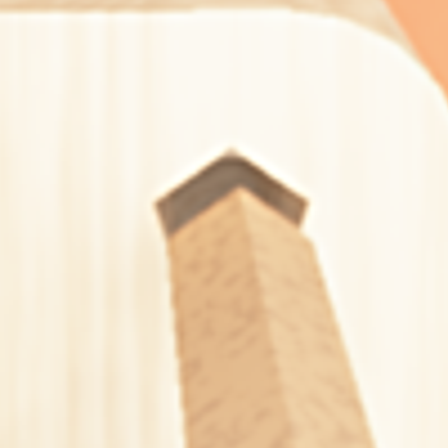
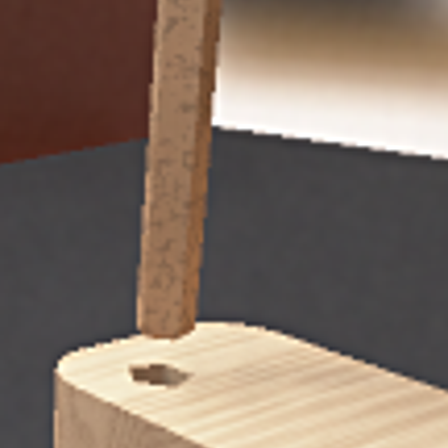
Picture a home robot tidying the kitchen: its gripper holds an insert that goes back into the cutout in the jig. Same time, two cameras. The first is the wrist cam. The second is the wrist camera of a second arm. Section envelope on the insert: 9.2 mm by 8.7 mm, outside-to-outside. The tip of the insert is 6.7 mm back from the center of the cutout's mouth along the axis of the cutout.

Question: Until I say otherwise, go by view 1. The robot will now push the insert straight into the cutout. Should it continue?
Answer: Yes. It's lined up and straight, so guide it straight in.

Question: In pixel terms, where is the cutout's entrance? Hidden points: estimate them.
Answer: x=231, y=226

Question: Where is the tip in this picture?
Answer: x=239, y=261

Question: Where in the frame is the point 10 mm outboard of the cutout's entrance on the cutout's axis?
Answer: x=239, y=269

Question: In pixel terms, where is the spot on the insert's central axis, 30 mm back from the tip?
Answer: x=270, y=424

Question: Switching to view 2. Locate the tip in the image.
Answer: x=163, y=332

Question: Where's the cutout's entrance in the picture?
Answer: x=159, y=375

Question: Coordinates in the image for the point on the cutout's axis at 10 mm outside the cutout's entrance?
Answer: x=163, y=312

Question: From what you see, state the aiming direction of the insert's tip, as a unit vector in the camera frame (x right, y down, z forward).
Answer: [-0.05, 0.96, 0.27]

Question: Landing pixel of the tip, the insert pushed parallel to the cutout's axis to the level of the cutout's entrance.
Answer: x=160, y=374

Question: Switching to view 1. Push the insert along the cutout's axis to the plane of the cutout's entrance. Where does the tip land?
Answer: x=233, y=232
